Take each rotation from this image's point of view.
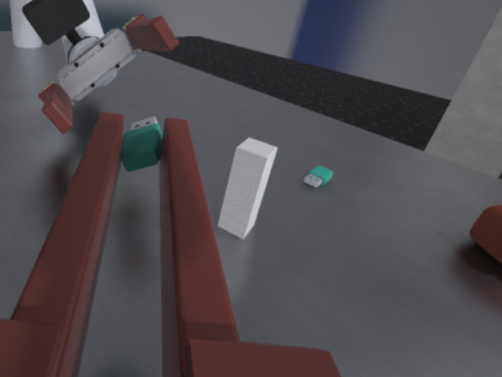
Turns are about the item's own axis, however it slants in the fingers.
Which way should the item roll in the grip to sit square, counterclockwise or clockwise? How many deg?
Clockwise, 24.3°
